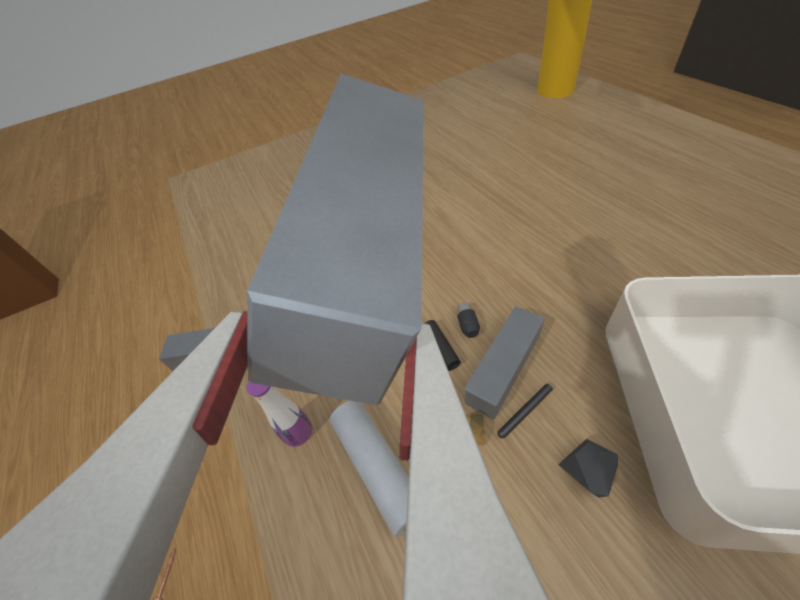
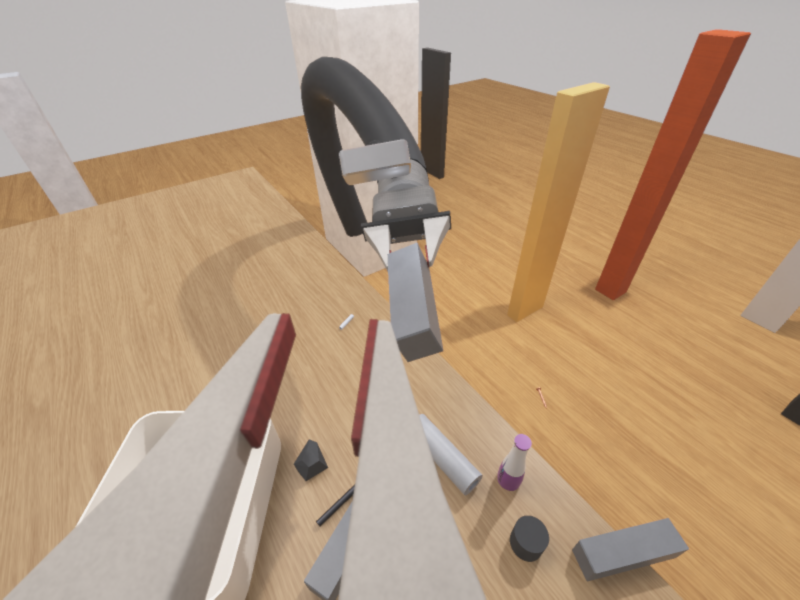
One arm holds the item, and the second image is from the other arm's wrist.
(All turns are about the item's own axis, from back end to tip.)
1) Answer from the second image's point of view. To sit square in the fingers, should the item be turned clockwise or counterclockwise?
clockwise
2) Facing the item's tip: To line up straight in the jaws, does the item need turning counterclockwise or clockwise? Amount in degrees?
clockwise, 15 degrees
